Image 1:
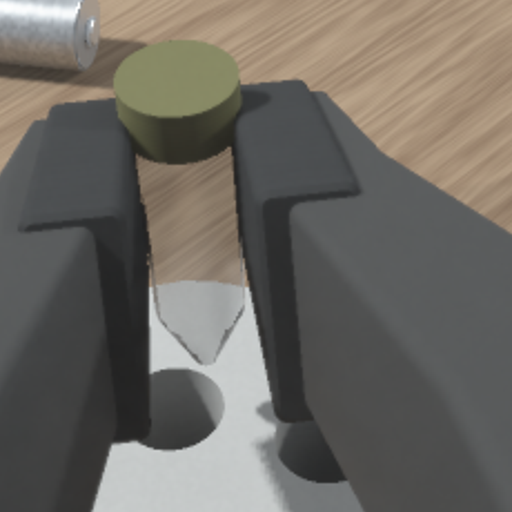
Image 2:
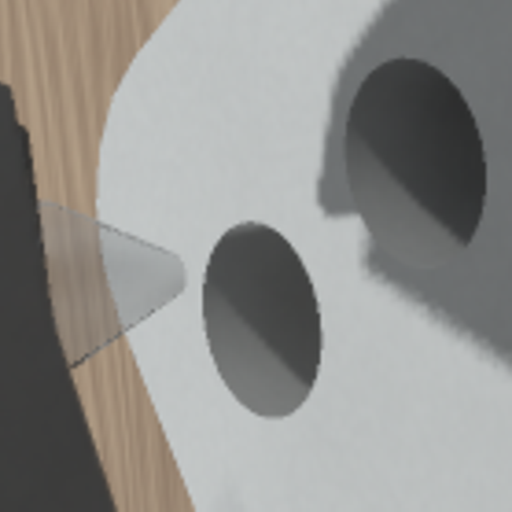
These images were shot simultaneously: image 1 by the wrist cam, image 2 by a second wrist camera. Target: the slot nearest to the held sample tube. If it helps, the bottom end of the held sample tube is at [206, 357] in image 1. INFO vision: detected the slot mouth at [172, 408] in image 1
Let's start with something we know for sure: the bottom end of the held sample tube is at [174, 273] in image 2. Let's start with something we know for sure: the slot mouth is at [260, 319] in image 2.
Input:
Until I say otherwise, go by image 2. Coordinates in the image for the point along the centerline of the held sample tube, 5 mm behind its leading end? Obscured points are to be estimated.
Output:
[103, 280]
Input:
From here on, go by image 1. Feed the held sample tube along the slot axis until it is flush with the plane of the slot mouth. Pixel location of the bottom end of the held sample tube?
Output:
[210, 404]
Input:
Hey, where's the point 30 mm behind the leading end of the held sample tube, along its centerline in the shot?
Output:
[183, 145]
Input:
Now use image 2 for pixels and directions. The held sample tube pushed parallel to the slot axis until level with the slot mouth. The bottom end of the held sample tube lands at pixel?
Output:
[281, 263]
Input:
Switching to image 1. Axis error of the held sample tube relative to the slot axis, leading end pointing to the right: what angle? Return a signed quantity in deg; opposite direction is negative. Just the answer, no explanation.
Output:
0
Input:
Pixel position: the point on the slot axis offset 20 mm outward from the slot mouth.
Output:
[156, 282]
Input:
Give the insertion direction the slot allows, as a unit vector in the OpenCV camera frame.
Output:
[0.03, 0.76, 0.65]
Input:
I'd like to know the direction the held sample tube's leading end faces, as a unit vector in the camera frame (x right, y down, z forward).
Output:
[0.03, 0.76, 0.65]
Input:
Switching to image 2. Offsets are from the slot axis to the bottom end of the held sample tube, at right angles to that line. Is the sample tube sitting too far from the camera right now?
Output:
No
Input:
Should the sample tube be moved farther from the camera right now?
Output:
Yes
